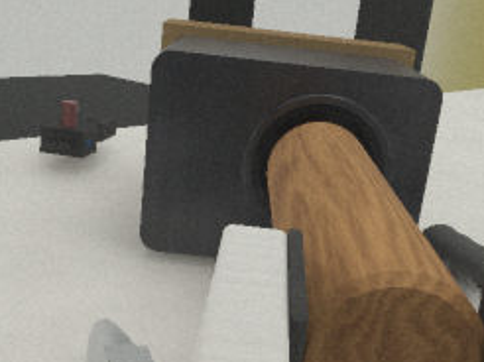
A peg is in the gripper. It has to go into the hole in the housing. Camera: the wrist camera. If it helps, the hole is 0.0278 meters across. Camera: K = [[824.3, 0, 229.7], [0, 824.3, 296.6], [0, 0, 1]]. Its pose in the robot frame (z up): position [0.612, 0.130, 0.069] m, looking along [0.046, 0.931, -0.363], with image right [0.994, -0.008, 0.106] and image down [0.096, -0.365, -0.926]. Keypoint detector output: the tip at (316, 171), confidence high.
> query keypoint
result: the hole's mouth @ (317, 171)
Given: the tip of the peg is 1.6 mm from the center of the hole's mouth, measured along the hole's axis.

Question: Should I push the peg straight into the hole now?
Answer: Yes. It's lined up and straight, so guide it straight in.
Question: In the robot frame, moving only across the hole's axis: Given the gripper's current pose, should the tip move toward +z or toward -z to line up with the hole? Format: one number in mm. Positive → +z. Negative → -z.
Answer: 0
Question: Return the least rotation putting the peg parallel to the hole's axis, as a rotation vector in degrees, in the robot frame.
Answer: [0, 0, 0]
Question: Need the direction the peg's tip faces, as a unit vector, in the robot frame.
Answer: [0.02, 1.00, 0.00]
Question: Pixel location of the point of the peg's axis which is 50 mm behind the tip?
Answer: (340, 233)
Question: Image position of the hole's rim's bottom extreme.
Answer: (315, 227)
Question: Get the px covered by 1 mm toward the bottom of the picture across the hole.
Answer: 4.2
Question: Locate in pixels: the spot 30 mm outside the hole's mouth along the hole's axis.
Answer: (329, 203)
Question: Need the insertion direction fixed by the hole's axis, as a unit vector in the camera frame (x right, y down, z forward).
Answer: [0.02, -0.36, 0.93]
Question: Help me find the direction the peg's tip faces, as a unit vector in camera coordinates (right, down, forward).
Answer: [0.01, -0.37, 0.93]
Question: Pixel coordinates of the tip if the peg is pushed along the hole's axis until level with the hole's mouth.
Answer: (316, 170)
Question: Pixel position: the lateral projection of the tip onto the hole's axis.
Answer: (318, 172)
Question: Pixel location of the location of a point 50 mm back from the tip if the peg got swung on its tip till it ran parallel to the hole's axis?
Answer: (339, 233)
